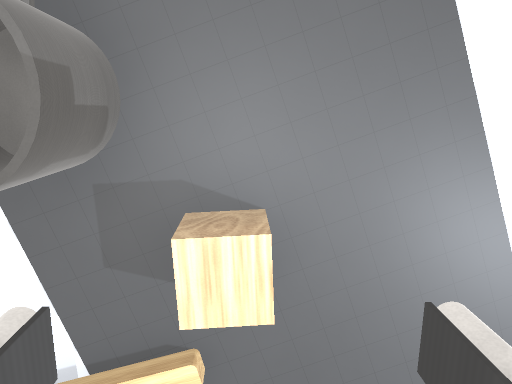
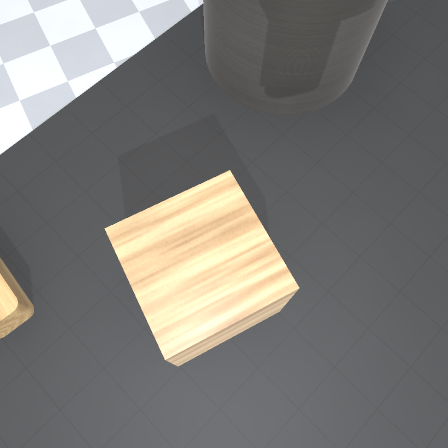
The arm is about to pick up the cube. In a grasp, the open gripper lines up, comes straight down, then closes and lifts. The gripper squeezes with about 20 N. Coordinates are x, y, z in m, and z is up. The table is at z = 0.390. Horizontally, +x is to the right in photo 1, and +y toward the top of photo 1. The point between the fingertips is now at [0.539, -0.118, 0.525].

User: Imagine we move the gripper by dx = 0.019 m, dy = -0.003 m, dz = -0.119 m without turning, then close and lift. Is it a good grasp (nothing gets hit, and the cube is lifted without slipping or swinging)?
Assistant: No.

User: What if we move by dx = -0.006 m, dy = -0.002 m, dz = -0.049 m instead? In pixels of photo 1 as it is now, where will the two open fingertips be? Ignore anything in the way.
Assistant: [99, 271] and [347, 269]
